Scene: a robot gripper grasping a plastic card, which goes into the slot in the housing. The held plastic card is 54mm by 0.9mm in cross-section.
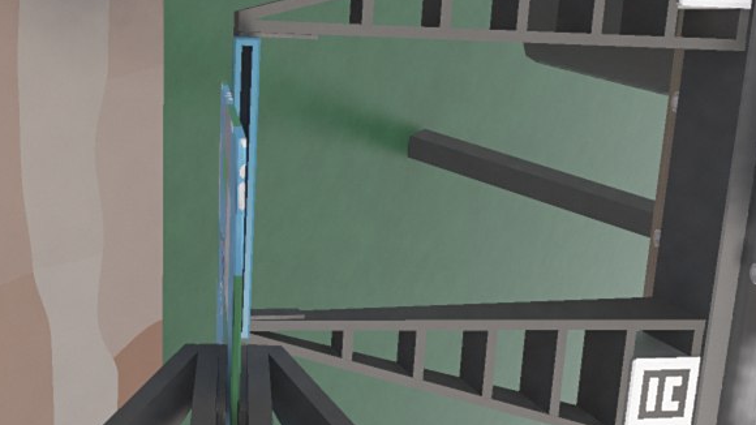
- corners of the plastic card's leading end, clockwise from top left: (220, 88), (226, 88), (220, 367), (215, 367)
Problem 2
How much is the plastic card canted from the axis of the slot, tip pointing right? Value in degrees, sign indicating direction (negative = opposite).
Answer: -1
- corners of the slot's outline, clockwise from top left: (241, 47), (252, 47), (242, 330), (232, 330)
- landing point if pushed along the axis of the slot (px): (221, 220)
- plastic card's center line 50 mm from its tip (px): (226, 309)
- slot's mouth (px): (242, 193)
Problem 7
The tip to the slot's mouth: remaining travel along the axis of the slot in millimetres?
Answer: Hard to tell from nearly end-on: roughly 3 to 24 mm. A side view would settle it.
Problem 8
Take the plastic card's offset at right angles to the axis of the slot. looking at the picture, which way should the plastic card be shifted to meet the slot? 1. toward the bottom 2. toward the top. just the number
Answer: 2
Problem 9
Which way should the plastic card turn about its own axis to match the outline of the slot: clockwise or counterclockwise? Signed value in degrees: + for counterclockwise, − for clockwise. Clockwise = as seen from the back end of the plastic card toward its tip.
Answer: -1
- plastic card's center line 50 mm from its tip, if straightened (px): (217, 305)
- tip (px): (220, 232)
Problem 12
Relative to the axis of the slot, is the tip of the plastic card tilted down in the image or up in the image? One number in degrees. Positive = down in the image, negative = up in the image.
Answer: -1
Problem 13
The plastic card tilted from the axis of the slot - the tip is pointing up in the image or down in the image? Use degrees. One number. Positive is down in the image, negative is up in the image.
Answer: -1
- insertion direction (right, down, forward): [-0.03, -0.24, 0.97]
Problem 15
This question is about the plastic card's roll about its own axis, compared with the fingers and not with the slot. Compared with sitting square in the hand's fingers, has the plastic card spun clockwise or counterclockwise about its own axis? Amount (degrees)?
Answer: 0°
